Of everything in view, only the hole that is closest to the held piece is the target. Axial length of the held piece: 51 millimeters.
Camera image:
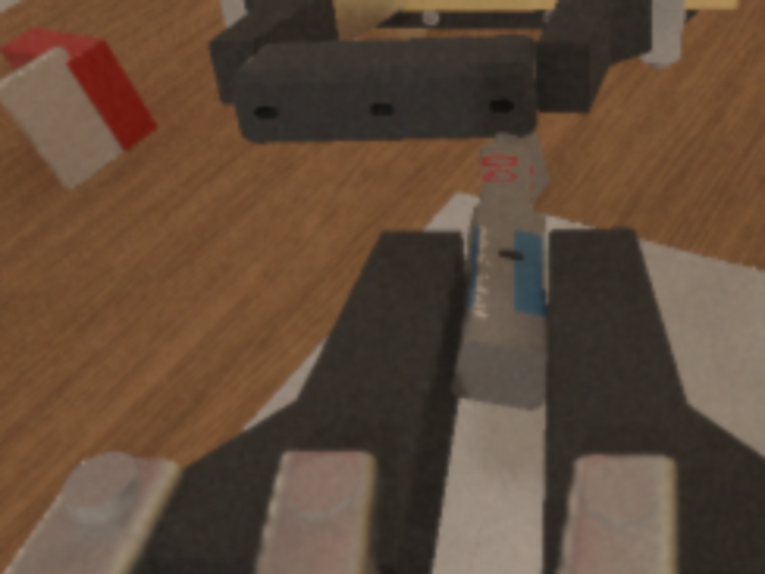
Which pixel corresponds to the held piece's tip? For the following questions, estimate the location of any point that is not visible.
(507, 139)

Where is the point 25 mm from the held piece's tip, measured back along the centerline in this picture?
(505, 227)

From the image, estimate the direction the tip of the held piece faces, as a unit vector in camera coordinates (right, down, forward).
[0.03, -0.42, 0.91]

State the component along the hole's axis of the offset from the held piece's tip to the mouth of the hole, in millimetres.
13

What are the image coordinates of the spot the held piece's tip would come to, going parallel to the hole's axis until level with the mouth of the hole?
(512, 106)

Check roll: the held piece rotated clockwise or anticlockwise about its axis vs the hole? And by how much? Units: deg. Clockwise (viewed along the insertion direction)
Can't tell exactly from this view: probably between 35.0 deg clockwise and 1.0 deg anticlockwise. I'd look again from closer, or from another side.

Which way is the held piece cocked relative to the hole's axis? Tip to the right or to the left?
left

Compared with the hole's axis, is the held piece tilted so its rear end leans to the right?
yes

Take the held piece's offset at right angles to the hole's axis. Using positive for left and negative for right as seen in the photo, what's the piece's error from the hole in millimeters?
-2 mm

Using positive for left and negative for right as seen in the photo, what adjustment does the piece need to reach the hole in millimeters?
+2 mm

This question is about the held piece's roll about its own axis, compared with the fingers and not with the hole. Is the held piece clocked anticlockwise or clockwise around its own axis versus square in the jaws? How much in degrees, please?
Can't tell exactly from this view: probably between 43.0 deg clockwise and 7.0 deg clockwise. A closer look or another angle would help.
